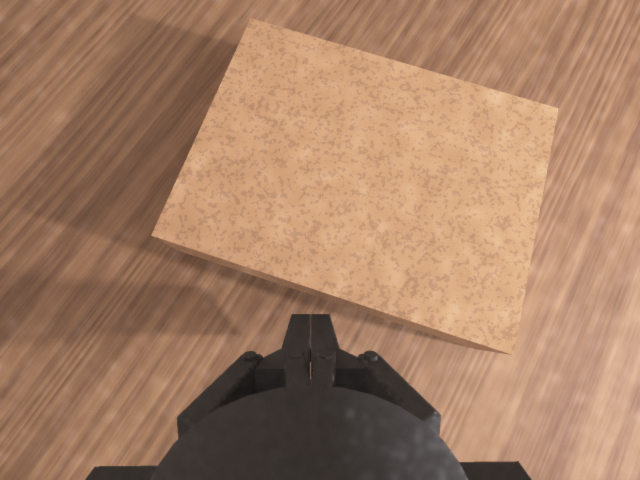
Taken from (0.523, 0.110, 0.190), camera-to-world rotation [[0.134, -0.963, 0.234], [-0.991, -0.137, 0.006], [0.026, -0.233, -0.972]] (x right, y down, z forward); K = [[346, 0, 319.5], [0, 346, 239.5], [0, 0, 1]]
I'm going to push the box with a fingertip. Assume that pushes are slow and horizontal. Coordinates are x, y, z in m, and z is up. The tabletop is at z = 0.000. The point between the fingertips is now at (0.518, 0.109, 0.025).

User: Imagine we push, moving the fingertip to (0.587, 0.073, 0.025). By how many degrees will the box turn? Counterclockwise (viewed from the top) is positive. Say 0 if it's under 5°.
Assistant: 23

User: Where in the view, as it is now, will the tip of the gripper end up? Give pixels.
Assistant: (400, 205)

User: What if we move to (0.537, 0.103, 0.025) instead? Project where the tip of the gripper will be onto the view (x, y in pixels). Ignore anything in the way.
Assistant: (329, 295)

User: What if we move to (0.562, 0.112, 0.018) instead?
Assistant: (316, 245)
